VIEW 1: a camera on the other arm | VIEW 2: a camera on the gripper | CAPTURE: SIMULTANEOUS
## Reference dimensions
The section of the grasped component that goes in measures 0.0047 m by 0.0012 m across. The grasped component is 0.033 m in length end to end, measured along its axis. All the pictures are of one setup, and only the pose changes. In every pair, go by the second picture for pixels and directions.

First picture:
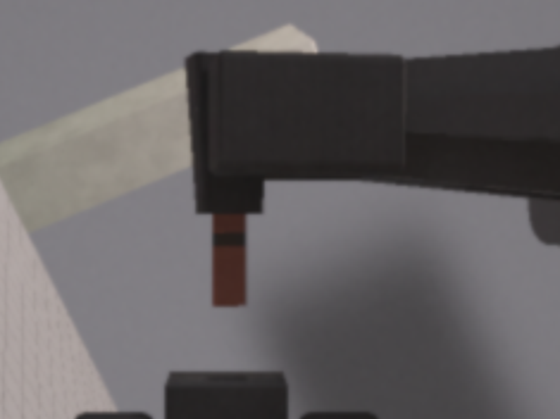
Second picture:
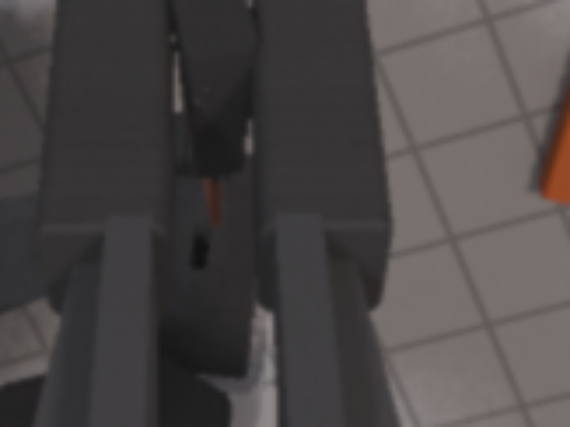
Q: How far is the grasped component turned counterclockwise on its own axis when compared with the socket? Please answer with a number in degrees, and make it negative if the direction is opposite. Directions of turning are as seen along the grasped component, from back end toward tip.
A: 18.1

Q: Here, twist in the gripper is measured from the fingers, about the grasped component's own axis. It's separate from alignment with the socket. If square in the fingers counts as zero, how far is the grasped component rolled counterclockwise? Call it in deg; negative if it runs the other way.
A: 10.0

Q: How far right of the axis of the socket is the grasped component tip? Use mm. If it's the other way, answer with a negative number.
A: 1

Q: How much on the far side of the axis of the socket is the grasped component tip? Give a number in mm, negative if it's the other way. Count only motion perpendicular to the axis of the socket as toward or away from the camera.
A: -1

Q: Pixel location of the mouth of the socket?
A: (200, 245)

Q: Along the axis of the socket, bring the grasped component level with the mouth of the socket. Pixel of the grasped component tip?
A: (214, 250)

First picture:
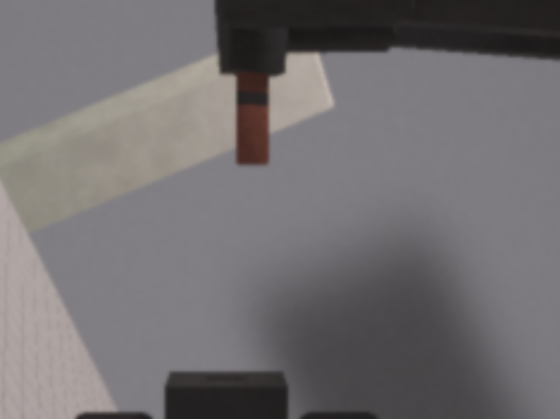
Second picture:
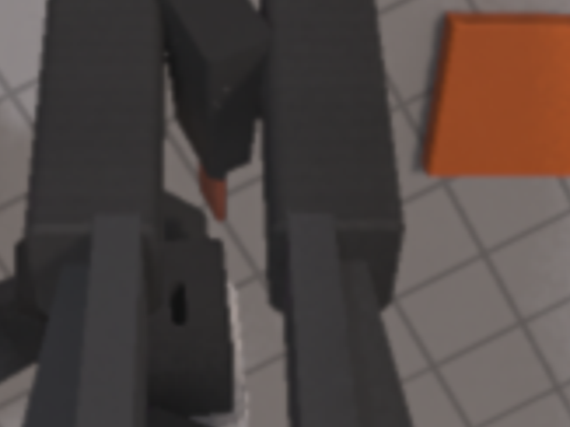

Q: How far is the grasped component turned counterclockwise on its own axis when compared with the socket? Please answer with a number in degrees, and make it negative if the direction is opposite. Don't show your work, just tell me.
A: 22.5

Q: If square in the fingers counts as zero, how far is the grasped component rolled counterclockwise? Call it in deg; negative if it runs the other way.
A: 26.7

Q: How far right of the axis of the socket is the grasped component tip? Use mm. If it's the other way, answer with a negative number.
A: 4

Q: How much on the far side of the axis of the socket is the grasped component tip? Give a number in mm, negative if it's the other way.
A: -3

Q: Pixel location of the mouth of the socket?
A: (178, 303)

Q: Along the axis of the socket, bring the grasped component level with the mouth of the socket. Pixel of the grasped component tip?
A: (214, 329)
